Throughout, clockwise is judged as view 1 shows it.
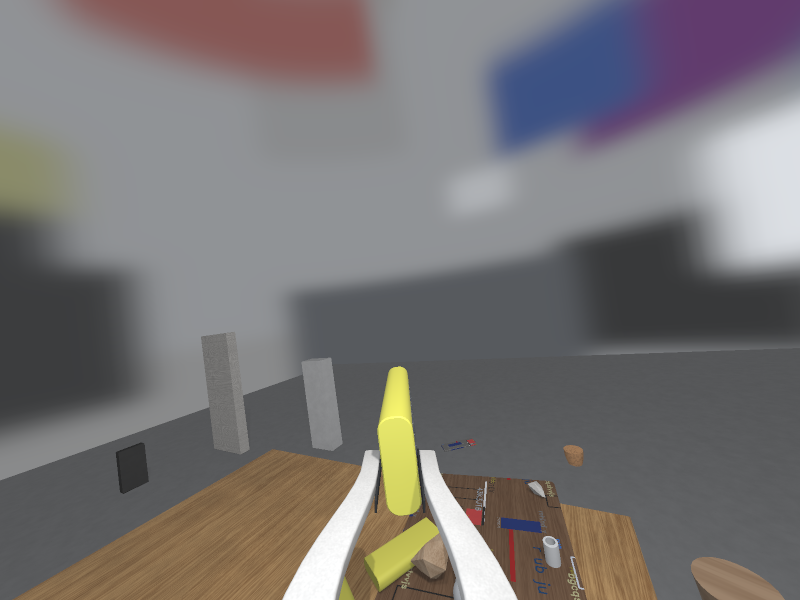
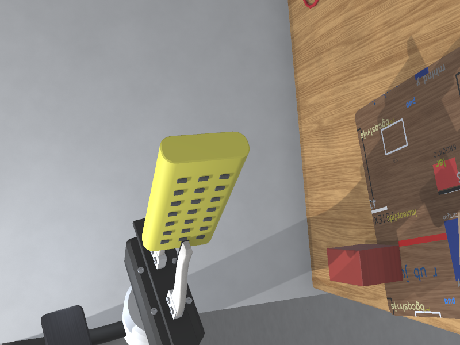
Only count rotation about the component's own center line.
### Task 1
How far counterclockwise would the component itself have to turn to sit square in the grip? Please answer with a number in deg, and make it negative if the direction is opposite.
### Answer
-7
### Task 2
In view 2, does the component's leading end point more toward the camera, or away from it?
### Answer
toward
